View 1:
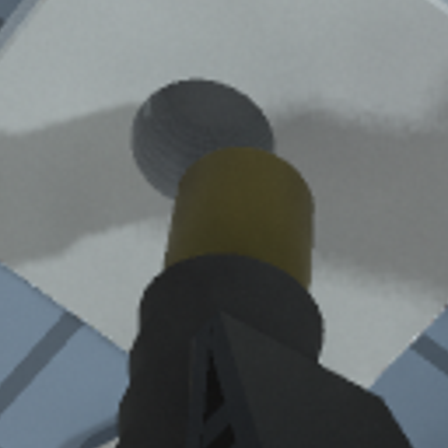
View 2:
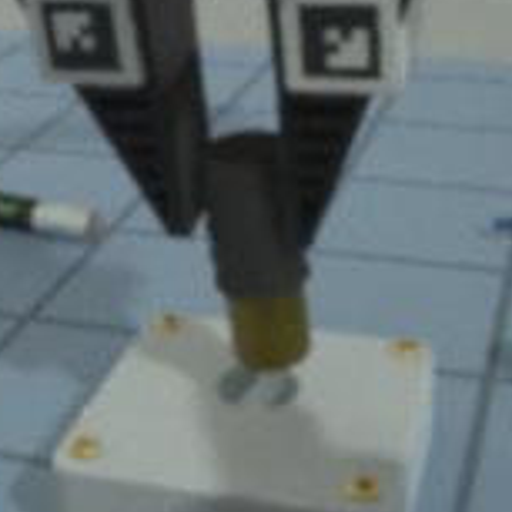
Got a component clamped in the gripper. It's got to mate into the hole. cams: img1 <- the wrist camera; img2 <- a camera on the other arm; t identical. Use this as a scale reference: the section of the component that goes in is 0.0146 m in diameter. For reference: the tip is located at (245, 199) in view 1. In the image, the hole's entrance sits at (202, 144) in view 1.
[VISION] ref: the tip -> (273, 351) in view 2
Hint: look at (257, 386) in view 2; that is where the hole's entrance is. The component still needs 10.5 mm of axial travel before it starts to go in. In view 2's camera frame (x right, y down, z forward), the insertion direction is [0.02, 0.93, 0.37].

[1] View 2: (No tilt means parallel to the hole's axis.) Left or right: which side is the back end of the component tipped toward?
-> Left
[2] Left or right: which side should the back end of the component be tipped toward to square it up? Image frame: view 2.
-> Right
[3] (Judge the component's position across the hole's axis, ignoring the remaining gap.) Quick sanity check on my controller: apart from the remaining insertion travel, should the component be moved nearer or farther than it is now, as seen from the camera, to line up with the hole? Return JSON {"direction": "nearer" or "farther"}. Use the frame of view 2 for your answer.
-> {"direction": "farther"}
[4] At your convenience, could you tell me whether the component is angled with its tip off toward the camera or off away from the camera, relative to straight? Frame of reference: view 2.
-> Away
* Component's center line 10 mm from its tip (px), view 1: (236, 274)
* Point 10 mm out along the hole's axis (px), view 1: (189, 199)
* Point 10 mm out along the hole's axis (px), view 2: (256, 339)
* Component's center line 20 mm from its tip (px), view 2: (259, 256)
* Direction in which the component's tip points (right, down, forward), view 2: [0.14, 0.89, 0.42]
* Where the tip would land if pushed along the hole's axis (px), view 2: (273, 400)
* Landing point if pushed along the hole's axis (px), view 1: (254, 141)
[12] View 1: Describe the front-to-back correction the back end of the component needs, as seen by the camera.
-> Leaning toward the camera
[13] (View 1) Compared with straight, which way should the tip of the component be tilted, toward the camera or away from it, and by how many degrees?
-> Away from the camera, 7°
